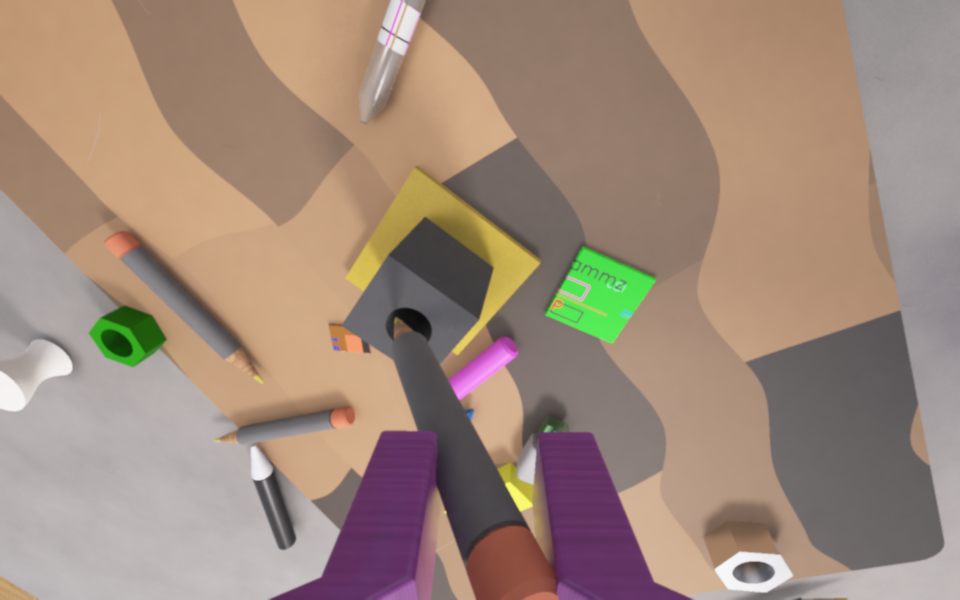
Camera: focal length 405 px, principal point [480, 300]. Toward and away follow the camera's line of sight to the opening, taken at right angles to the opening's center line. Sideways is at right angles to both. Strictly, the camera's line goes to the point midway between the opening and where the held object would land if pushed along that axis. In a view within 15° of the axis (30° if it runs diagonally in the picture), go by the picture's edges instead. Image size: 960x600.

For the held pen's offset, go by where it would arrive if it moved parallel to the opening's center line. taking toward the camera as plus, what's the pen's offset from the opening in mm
+1.9 mm
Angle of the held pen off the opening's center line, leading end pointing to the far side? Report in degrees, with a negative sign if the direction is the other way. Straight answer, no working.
20
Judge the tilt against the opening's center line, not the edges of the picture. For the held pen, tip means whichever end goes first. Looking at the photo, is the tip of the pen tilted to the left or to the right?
To the left.
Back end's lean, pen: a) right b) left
a
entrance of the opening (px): [408, 328]
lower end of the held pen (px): [396, 318]
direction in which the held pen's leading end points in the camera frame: [-0.35, -0.34, 0.87]
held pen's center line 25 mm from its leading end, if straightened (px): [366, 364]
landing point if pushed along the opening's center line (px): [397, 316]
